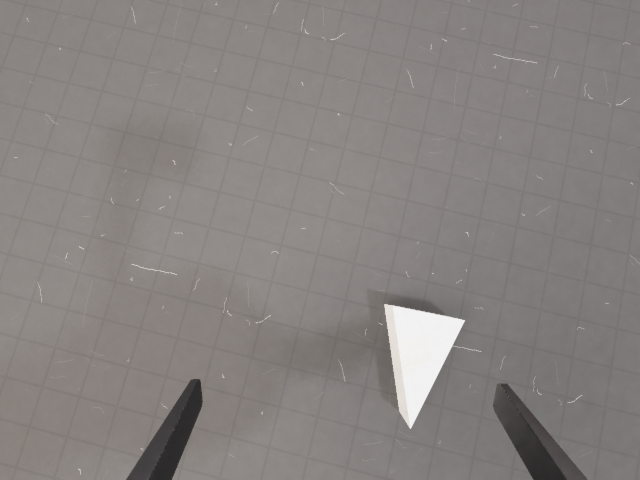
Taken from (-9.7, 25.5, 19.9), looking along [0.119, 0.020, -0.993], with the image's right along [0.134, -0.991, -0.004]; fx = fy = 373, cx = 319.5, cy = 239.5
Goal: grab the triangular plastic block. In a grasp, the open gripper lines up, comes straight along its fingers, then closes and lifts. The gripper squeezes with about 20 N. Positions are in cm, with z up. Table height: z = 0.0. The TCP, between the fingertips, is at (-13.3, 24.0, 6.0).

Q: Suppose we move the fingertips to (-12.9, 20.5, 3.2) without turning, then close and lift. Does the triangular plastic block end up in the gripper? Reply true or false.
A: false
